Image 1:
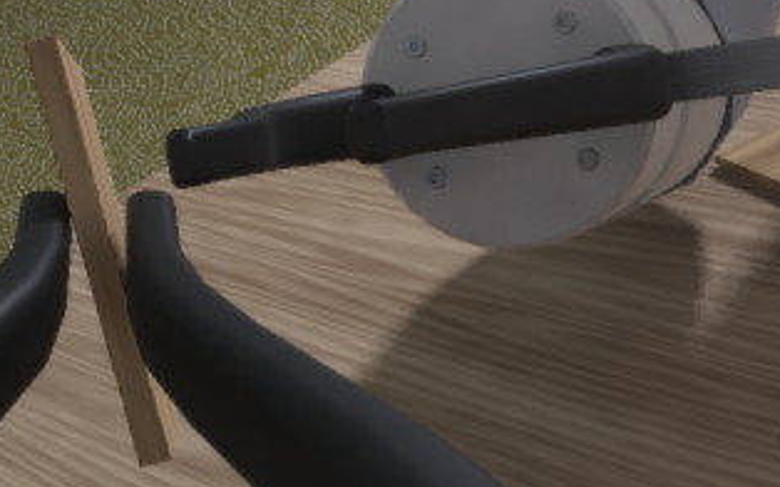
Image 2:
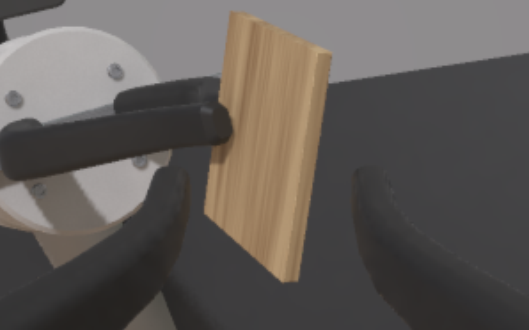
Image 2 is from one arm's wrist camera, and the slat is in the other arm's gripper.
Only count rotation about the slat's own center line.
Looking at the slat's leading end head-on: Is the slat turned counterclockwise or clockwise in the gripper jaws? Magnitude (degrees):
clockwise, 16 degrees

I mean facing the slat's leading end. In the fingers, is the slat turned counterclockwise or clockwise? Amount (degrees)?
clockwise, 16 degrees
